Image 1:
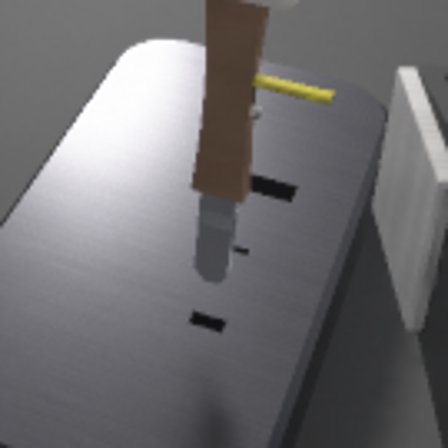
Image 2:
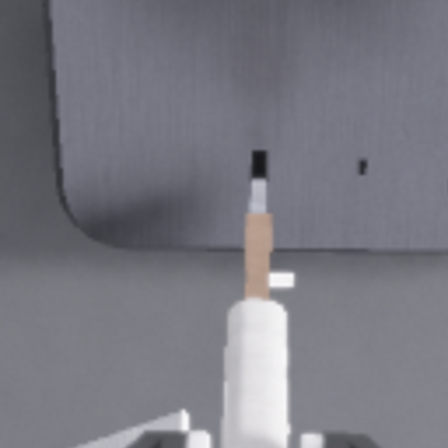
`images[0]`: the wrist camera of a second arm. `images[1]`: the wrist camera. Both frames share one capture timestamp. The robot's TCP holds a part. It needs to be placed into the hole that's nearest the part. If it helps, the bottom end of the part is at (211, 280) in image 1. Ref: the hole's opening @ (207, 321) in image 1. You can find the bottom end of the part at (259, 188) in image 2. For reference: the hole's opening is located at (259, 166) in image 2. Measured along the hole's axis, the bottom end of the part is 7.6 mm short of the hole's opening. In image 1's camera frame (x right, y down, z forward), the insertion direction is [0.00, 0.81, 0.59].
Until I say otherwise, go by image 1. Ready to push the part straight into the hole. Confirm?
Yes. It's lined up and straight, so push it straight in.
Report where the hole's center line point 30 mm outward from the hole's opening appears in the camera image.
(225, 141)
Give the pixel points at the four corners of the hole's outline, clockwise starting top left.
(193, 310), (227, 321), (221, 333), (187, 322)
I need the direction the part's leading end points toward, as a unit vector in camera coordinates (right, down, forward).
[0.00, 0.81, 0.59]
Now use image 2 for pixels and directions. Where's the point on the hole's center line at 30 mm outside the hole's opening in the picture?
(257, 264)
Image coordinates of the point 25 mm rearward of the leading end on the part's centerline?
(257, 274)
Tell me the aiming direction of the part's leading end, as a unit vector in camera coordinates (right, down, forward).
[0.03, -0.56, 0.83]
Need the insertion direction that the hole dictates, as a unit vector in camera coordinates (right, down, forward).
[0.03, -0.56, 0.83]
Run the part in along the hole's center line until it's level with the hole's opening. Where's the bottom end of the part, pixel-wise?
(259, 166)
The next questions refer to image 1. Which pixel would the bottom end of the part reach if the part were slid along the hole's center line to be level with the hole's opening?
(207, 321)
